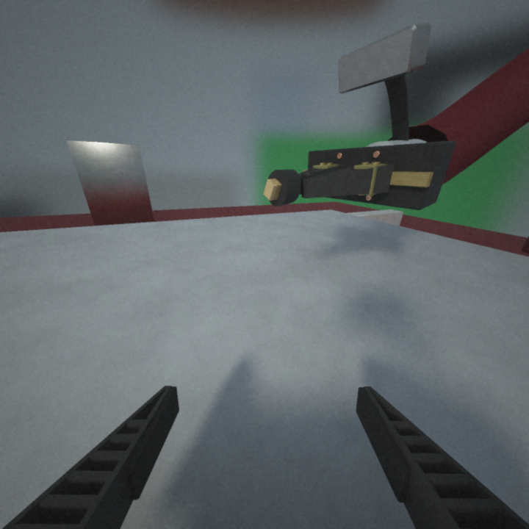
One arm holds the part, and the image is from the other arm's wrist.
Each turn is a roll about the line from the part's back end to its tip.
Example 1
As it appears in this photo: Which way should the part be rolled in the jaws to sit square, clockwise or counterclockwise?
Counterclockwise

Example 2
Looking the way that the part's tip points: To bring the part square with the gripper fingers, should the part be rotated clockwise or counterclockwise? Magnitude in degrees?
28.1 degrees clockwise
